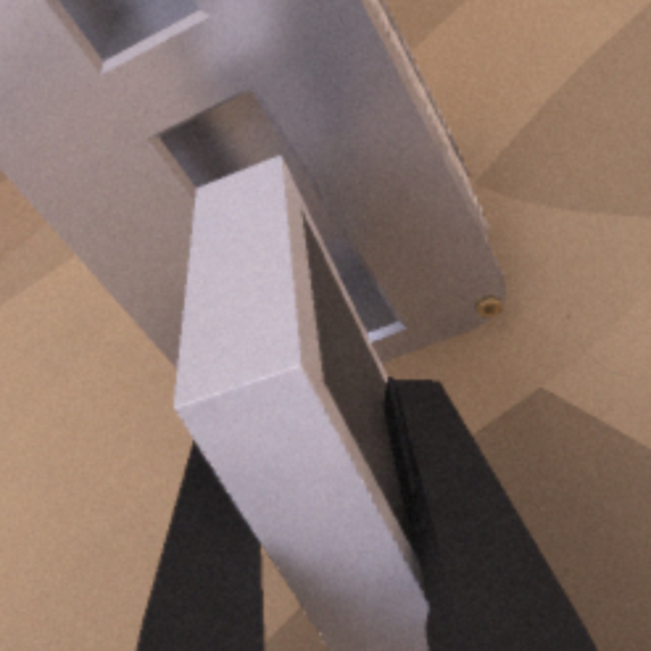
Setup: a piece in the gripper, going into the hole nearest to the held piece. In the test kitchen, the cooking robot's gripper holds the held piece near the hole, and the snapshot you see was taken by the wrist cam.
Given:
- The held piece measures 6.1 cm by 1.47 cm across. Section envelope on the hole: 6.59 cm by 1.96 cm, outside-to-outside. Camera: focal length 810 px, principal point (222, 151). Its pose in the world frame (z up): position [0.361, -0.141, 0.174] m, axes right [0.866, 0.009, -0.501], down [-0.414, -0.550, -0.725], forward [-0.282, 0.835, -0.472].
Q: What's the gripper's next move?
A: Swing the piece's back end 7 deg away from the viewer, pivoting on its leading end. Turn it 5 deg anticlockwise, as seen from its back end. Shift the piece 3 mm to the left and 3 mm away from the viewer. Then slide it straight in.

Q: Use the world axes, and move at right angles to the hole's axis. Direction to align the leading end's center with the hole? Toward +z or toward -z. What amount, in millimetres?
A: -z, 1 mm

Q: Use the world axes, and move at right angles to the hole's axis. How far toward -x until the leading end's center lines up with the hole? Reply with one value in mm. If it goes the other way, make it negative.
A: +4

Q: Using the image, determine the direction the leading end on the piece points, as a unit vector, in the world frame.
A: [-0.05, 0.99, -0.11]

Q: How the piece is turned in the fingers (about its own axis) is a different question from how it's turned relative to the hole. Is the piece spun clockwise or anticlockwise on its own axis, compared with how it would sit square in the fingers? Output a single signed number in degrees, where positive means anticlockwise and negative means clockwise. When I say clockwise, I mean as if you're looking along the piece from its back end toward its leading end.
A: +24

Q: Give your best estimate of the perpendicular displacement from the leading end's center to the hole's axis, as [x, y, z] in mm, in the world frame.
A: [-3.6, 0.0, -1.3]

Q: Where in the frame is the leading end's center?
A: (310, 313)

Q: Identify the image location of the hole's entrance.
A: (288, 240)

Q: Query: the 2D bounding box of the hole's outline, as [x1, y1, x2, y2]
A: [157, 94, 399, 357]

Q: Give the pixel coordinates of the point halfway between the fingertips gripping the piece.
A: (322, 390)

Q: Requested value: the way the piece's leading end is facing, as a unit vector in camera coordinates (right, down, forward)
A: [0.02, -0.44, 0.90]

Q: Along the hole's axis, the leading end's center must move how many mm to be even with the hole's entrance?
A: 23 mm

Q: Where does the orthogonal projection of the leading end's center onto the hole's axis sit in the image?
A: (295, 325)

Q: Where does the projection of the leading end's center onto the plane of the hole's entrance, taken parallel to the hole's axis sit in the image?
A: (301, 229)
